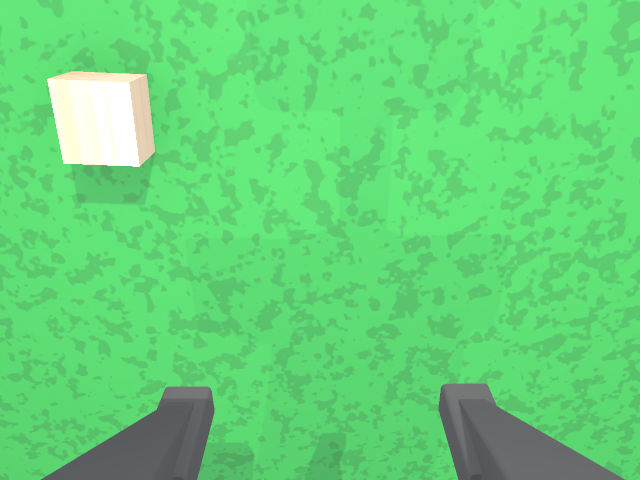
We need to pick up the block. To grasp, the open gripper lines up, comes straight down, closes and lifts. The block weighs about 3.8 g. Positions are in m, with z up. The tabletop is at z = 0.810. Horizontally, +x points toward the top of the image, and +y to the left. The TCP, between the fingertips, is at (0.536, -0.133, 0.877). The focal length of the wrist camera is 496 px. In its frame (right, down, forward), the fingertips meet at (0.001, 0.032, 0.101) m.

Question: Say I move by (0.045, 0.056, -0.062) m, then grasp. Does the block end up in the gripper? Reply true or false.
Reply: true

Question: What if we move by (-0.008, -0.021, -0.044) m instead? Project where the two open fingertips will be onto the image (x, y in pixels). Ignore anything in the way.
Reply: (317, 309) and (476, 307)

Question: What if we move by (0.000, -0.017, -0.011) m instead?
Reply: (297, 364) and (503, 362)

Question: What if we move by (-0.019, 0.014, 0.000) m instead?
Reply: (157, 464) and (365, 462)

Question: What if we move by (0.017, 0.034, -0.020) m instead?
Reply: (71, 277) and (275, 274)
